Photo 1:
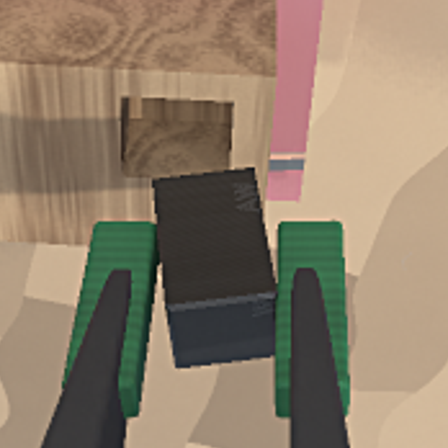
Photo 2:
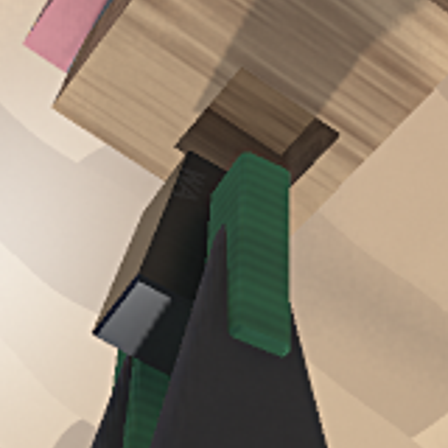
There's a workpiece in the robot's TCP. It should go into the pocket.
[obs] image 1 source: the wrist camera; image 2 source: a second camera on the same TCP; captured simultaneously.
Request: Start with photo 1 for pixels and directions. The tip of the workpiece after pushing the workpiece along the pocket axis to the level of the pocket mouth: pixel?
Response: (209, 150)
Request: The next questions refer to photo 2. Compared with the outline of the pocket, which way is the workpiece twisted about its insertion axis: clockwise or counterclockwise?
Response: It's twisted counterclockwise.
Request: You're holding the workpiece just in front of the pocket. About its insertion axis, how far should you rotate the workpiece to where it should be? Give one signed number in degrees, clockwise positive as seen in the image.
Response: +5°
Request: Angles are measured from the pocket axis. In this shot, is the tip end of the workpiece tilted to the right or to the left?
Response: It's tilted to the right.
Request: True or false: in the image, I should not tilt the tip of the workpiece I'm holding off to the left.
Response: False
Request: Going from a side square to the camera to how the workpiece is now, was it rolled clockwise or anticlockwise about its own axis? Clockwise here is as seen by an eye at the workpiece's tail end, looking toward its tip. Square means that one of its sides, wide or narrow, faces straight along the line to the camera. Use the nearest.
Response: clockwise
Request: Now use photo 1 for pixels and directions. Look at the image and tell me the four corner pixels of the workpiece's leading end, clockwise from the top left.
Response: (155, 178), (249, 167), (253, 228), (164, 239)
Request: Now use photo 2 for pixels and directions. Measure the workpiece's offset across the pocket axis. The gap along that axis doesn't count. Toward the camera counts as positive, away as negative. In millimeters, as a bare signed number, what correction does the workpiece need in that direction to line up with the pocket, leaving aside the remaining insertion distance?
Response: 4.2
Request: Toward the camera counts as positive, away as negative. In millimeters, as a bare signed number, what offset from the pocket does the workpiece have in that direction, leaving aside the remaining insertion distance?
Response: -4.2
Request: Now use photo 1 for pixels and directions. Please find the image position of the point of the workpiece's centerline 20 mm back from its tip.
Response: (221, 307)
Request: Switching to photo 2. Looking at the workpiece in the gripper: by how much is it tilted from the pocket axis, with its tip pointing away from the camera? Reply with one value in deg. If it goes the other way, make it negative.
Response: -7
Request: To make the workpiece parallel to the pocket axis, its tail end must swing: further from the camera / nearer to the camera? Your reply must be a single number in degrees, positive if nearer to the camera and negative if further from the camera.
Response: +7
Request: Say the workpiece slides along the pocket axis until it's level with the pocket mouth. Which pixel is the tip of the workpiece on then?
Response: (226, 157)
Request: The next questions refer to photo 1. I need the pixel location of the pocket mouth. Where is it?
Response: (176, 140)
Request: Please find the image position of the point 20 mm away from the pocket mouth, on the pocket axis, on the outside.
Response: (167, 233)
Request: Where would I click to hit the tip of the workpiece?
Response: (206, 204)
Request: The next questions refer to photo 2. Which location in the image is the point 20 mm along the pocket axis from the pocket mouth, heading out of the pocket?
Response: (237, 223)
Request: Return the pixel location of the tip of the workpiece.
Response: (213, 205)
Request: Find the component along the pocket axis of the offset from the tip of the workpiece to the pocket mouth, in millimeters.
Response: 12.0 mm
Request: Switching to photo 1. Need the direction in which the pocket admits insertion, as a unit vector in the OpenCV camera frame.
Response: [-0.01, -0.65, 0.76]
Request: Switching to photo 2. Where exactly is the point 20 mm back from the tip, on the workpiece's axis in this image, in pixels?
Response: (175, 309)
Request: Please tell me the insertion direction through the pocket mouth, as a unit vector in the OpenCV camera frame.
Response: [0.11, -0.51, 0.85]
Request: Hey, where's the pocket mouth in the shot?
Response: (256, 140)
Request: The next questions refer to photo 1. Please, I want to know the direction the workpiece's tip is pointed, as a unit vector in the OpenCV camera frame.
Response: [-0.16, -0.66, 0.73]
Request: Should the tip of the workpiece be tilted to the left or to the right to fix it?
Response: The tip should be tilted to the right.
